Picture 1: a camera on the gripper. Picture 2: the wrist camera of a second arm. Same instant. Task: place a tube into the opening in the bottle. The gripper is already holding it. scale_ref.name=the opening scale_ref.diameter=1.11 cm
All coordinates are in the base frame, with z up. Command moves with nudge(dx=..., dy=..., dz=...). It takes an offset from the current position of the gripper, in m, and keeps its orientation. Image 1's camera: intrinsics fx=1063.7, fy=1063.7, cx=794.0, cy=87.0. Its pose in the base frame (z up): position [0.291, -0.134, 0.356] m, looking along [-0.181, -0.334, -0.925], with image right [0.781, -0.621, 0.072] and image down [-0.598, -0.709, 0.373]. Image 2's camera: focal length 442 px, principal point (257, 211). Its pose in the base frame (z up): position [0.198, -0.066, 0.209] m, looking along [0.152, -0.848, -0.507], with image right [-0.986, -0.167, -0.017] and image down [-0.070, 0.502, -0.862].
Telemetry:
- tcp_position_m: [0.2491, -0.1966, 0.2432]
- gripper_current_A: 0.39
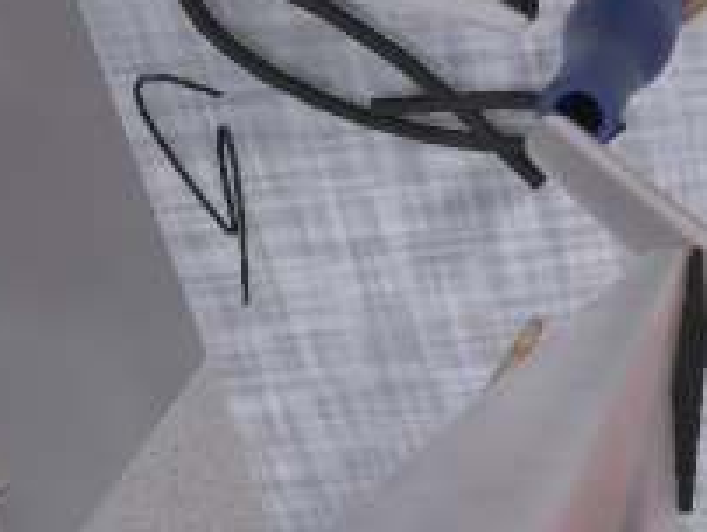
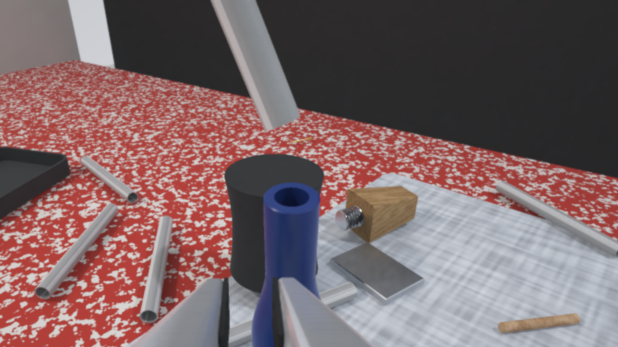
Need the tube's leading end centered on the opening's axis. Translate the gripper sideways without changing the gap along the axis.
nudge(dx=-0.0025, dy=-0.0033, dz=0.0003)
